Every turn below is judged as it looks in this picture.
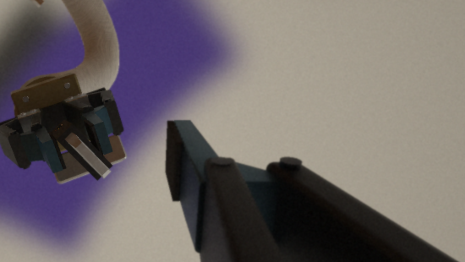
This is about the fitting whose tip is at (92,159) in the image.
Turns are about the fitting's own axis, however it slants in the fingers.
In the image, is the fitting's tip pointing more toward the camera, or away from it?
Toward

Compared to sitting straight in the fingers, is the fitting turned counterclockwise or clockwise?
Counterclockwise

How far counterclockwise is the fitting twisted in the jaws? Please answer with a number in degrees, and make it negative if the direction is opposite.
+25
